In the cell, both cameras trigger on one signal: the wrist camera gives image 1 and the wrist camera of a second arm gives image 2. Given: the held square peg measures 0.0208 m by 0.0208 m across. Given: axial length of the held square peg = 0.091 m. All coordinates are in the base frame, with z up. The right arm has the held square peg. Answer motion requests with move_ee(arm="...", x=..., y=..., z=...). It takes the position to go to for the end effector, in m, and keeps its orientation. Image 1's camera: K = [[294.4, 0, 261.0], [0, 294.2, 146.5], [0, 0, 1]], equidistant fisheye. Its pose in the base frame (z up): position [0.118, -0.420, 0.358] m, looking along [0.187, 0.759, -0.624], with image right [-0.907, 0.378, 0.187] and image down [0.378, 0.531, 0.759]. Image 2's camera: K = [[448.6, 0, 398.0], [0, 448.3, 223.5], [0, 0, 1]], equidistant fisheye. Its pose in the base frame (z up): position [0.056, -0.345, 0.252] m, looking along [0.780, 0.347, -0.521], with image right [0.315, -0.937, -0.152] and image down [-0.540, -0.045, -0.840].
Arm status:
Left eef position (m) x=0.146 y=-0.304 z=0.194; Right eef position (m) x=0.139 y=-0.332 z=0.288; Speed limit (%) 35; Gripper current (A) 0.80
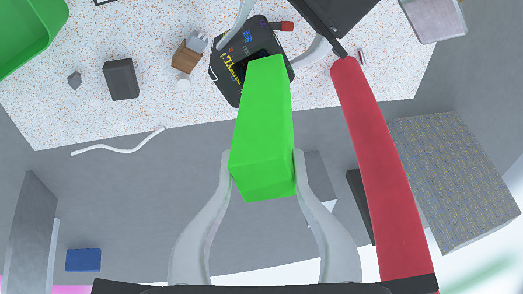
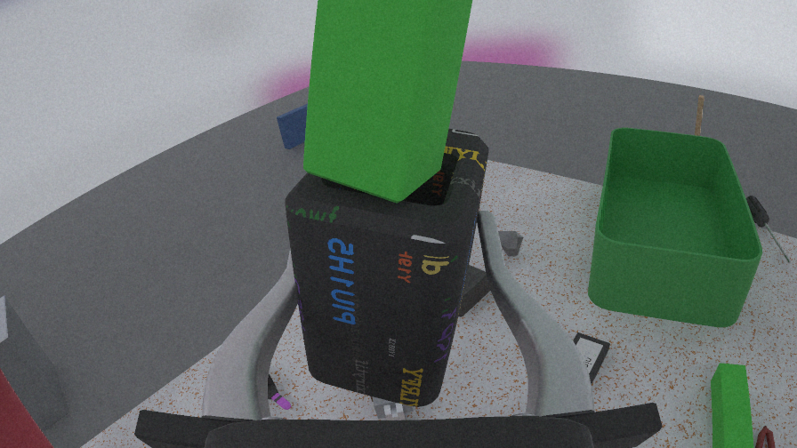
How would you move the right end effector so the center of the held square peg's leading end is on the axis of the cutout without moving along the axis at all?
move_ee(arm="right", x=0.146, y=-0.334, z=0.288)
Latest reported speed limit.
35%
